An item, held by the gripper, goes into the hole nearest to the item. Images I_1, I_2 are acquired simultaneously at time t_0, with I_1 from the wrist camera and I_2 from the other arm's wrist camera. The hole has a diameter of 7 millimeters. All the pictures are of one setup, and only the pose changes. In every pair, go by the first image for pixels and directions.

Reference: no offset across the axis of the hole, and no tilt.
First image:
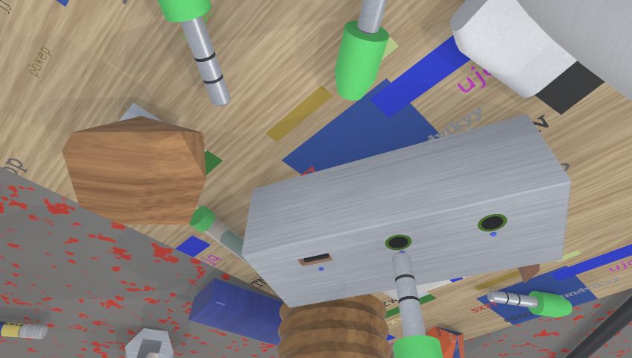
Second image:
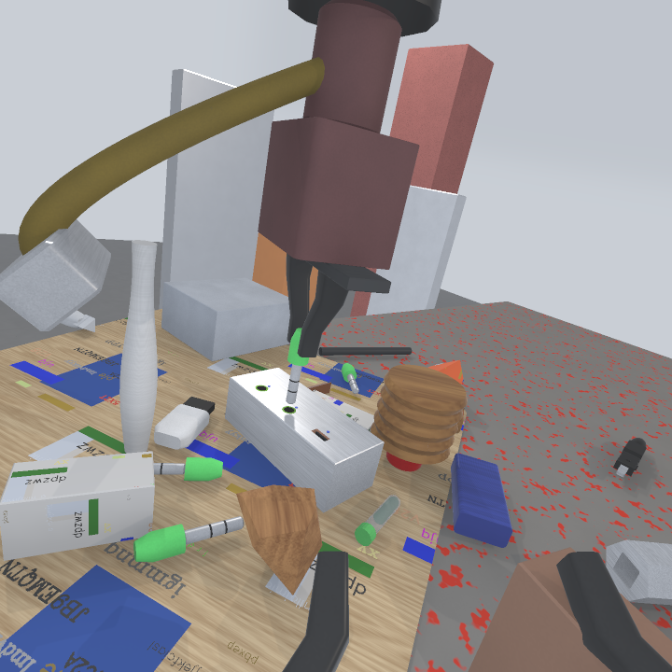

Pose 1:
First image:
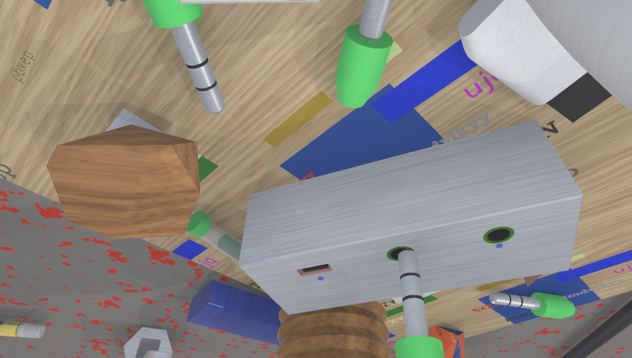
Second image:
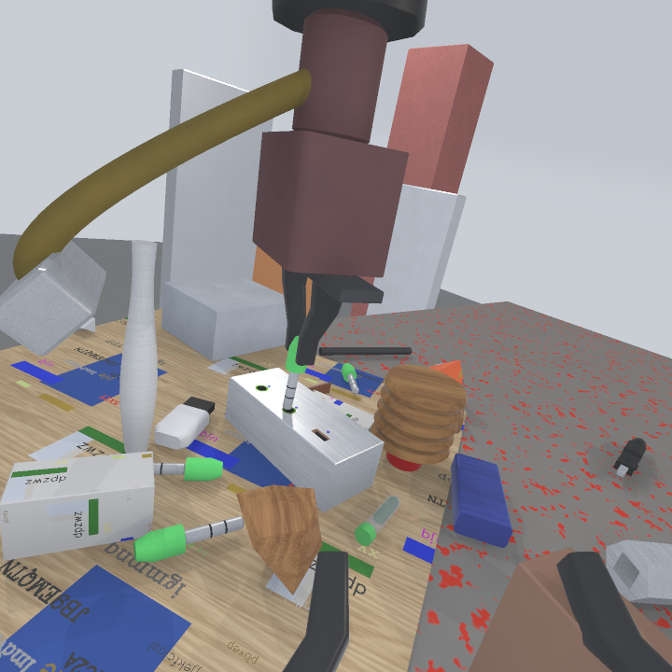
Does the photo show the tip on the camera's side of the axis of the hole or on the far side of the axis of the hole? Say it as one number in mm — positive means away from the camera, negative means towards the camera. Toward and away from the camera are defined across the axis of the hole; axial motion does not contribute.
-0.3
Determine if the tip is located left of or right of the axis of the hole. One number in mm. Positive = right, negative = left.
2.2
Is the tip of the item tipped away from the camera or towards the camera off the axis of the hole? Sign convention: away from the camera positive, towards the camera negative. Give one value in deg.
0

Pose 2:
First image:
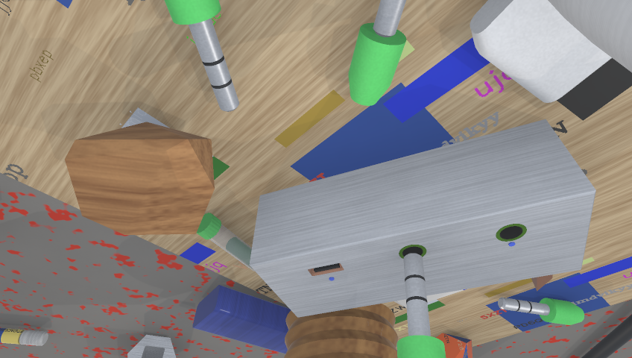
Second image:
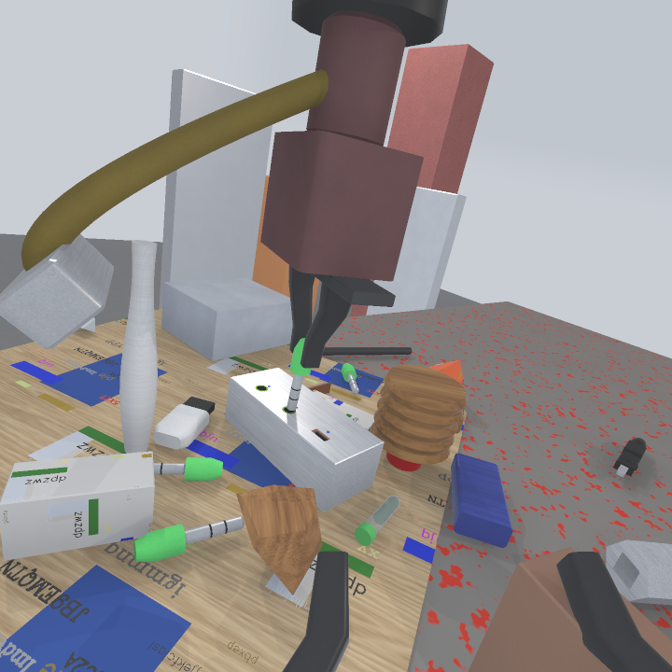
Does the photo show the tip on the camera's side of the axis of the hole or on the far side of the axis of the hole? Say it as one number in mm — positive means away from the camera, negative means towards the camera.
1.4
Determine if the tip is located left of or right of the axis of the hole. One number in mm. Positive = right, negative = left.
-0.2

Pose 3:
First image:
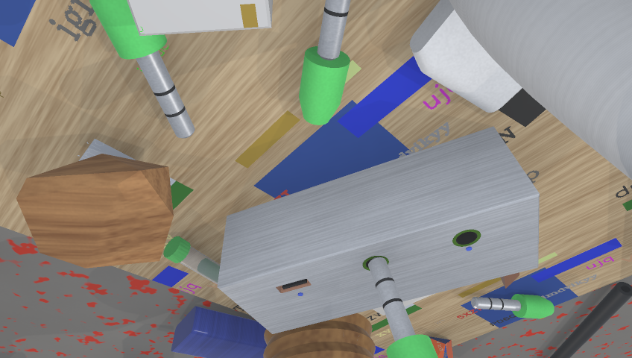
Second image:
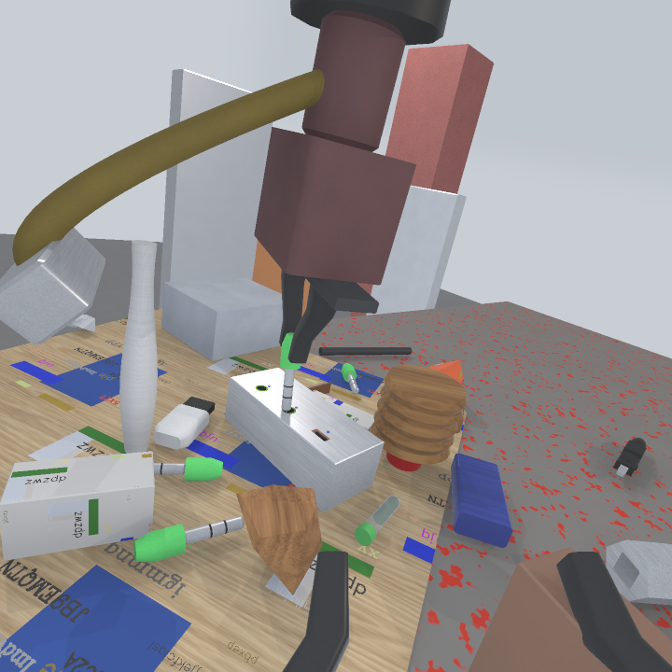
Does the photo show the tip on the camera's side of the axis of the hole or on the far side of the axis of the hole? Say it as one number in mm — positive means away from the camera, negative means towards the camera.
-2.1
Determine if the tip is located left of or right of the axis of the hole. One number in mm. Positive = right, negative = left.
0.4
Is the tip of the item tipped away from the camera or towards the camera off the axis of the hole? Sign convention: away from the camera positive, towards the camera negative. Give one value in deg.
0

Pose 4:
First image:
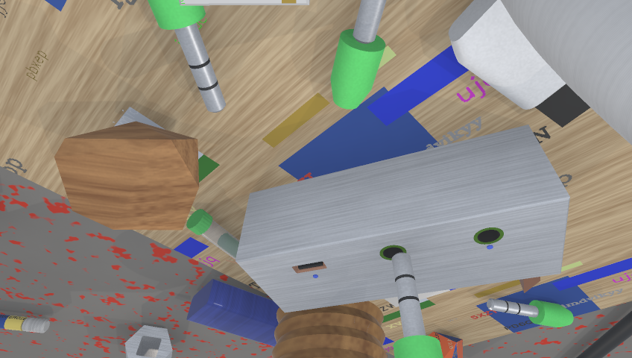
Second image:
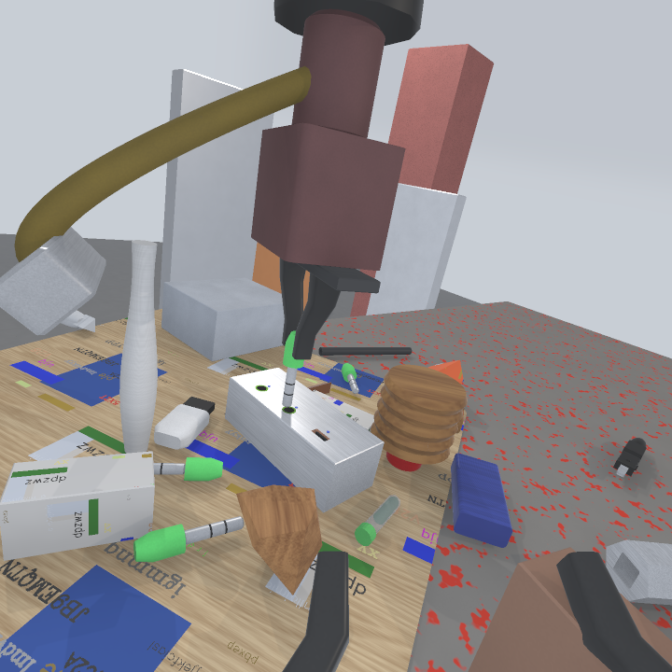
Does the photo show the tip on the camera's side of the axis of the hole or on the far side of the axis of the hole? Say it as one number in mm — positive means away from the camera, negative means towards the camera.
-0.8
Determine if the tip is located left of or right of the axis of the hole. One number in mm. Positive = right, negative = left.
2.5
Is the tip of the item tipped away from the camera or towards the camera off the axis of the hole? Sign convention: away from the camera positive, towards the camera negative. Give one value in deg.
0
